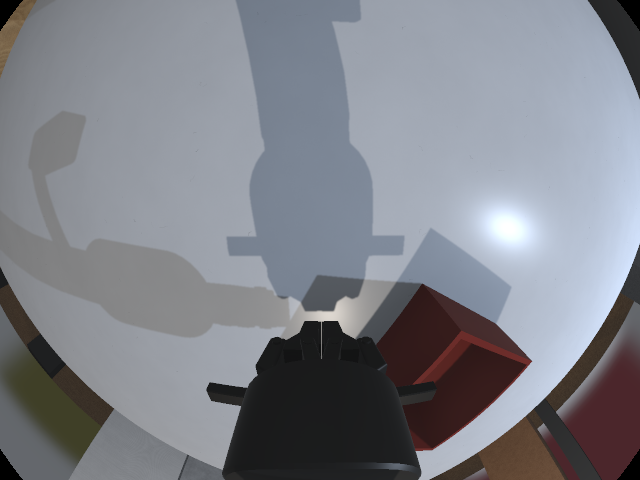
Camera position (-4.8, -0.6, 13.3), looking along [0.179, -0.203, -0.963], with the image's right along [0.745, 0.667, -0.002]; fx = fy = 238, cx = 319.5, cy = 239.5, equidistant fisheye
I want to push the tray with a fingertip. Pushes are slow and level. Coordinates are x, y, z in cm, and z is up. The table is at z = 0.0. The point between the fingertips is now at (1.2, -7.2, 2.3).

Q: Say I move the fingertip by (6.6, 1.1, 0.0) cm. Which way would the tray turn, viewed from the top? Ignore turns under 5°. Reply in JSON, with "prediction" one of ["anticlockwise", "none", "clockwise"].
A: {"prediction": "none"}

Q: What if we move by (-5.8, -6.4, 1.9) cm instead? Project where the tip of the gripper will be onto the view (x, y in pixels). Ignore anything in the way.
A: (179, 356)
